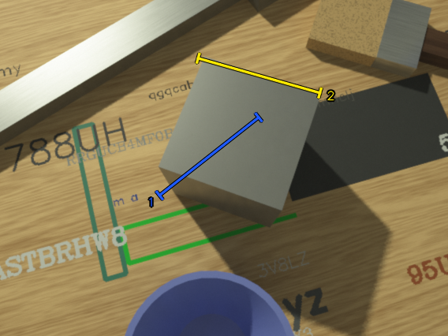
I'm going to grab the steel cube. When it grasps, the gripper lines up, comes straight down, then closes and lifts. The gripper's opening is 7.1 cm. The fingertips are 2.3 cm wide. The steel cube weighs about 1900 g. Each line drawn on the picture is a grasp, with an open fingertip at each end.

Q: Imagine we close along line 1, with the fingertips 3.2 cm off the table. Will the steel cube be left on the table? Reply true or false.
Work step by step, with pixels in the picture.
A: Open fingertips: (159, 195) and (258, 117)
Way in: a finger hits the steel cube at (248, 78).
Answer: true
